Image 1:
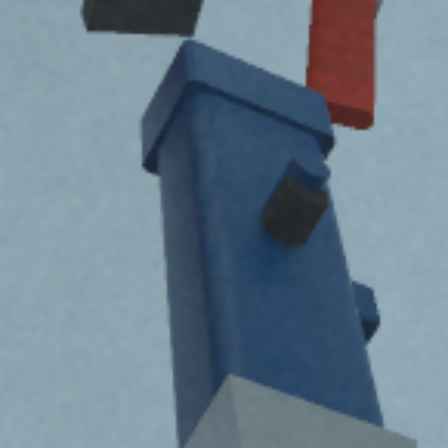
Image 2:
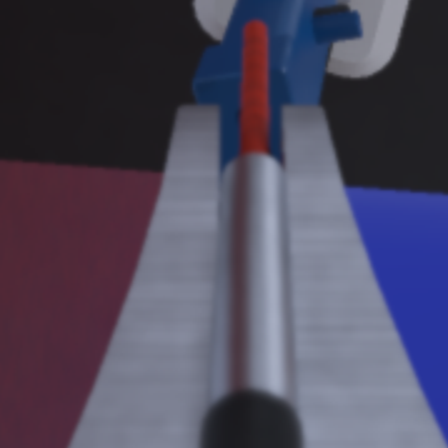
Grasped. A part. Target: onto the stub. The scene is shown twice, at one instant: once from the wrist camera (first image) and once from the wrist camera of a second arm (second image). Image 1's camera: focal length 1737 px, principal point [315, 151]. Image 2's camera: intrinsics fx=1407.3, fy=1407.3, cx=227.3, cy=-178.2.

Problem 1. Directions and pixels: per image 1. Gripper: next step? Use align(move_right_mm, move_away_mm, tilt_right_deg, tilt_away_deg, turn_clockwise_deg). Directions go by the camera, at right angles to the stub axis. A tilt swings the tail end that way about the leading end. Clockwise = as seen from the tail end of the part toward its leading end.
align(9.9, 1.7, -8, 6, -14)
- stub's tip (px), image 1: [338, 114]
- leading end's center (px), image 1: [232, 109]
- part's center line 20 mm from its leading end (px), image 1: [250, 226]
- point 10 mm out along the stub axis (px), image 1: [336, 177]
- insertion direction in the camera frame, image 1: [0.04, -0.58, 0.82]
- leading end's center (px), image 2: [253, 137]
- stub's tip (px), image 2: [255, 53]
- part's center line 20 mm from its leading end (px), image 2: [275, 54]
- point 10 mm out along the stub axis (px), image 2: [255, 24]
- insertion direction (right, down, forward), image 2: [-0.02, 0.15, -0.99]
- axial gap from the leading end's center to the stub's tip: 3 mm
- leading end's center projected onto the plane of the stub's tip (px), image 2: [253, 149]
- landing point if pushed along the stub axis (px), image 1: [235, 90]

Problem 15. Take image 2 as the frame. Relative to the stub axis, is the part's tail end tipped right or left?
right

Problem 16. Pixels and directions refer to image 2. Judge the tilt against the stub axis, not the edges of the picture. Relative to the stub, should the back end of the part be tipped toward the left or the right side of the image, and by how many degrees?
Toward the left side, 7 degrees
